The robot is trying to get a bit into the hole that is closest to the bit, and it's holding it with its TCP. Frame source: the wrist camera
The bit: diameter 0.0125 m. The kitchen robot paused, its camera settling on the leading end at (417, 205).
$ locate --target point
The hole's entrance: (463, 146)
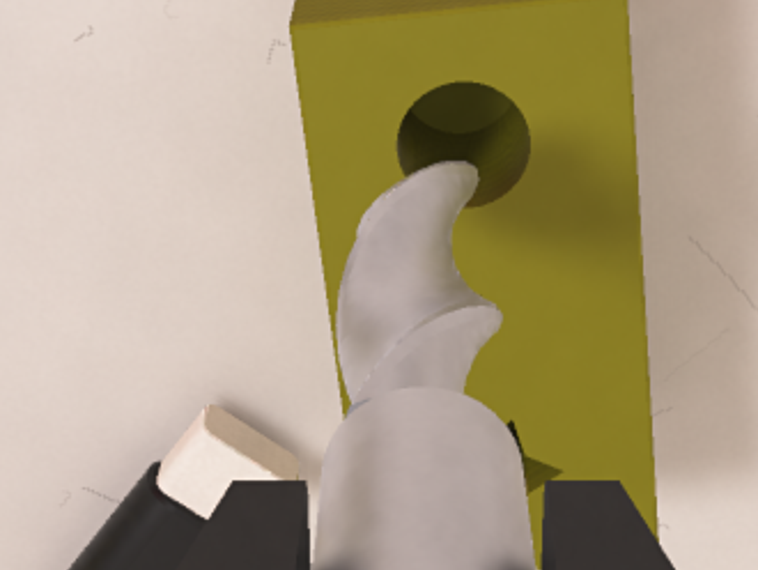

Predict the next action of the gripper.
Swing the bit's back end 2° farther from the camera, pivoting on its leading end. Move the bit 4.4 mm right. Then push it straight in.
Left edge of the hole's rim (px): (396, 148)
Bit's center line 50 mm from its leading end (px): (422, 478)
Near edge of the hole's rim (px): (462, 81)
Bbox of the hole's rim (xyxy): [396, 81, 530, 208]
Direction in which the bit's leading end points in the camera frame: [-0.01, -0.38, 0.93]
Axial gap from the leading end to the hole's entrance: 16.2 mm
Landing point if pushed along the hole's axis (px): (417, 143)
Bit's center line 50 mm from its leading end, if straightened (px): (416, 504)
